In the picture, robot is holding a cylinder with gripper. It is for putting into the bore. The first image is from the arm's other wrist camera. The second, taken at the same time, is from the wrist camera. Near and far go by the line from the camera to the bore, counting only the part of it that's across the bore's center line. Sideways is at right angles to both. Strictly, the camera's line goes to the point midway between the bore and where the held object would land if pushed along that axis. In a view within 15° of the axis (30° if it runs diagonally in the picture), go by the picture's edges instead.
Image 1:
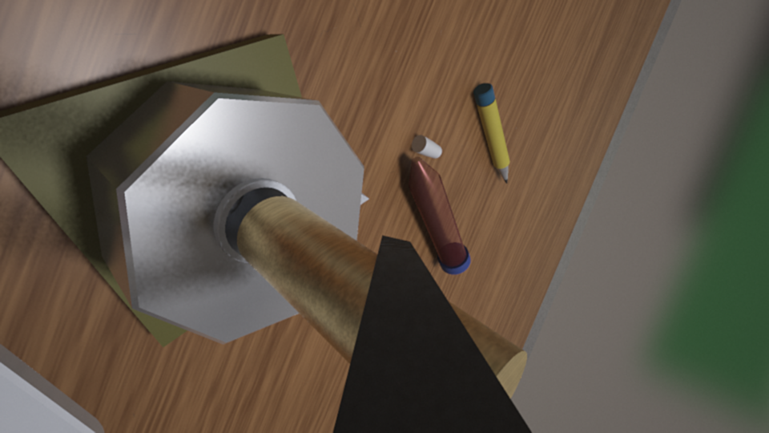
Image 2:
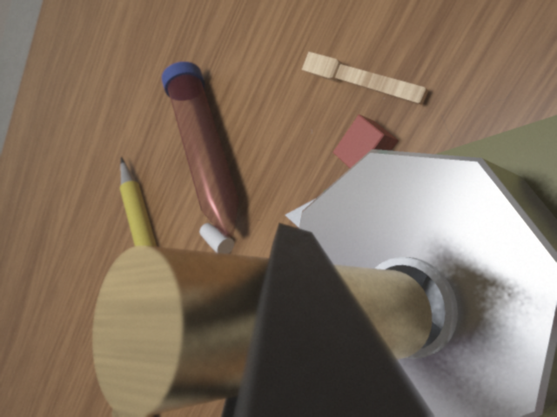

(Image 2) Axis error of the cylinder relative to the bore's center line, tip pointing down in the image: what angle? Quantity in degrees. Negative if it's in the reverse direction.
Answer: 3
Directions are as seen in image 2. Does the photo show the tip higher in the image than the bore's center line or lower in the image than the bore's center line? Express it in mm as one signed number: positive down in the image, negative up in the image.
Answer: 1.2
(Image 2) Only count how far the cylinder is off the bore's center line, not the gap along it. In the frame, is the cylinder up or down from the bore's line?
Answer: It's down from the line in the frame.
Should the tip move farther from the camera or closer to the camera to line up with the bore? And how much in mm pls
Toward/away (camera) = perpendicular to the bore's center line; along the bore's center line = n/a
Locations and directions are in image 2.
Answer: farther, 0.7 mm
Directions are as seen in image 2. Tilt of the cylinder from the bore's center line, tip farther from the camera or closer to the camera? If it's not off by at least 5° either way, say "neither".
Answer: neither
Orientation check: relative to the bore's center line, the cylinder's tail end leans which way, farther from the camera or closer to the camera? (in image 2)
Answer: closer
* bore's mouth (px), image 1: (262, 222)
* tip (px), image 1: (274, 231)
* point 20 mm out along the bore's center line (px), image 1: (293, 243)
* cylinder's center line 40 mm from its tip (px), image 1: (350, 293)
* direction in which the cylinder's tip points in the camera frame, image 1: [-0.69, -0.38, 0.61]
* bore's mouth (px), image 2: (403, 307)
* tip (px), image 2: (389, 313)
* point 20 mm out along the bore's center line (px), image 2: (369, 312)
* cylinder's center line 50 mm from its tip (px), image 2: (275, 319)
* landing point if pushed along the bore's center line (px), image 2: (406, 310)
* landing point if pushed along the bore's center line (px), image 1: (258, 221)
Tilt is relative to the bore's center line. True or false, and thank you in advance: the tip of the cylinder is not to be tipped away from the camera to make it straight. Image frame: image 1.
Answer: False
